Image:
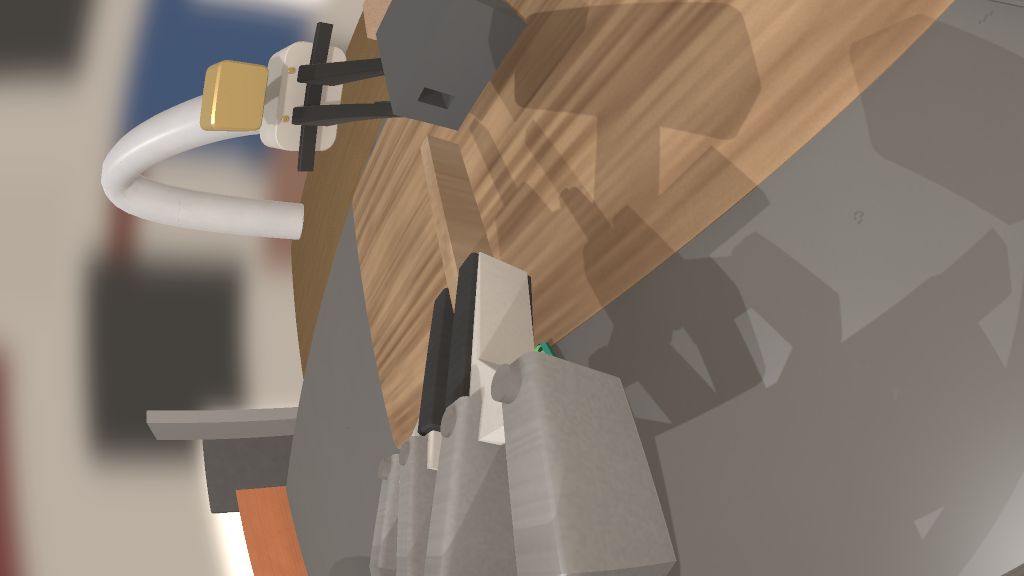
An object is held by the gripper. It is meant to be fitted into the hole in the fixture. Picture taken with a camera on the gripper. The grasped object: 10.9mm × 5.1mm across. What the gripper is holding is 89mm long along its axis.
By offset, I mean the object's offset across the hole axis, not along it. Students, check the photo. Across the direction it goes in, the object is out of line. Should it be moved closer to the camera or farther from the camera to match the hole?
Closer

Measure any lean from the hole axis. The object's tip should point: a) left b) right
a

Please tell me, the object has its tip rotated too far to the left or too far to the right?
Too far to the right.

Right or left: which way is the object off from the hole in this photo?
It's off to the left.

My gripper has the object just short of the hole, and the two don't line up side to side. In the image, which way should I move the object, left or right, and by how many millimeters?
Right, 4 mm

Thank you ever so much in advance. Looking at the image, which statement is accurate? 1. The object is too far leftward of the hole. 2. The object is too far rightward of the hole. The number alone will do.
1

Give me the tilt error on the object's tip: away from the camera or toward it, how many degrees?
Away from the camera, 5°

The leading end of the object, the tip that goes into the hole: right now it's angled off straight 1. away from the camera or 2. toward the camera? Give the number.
1

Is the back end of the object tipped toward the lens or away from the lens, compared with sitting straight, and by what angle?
Toward the lens, 5°
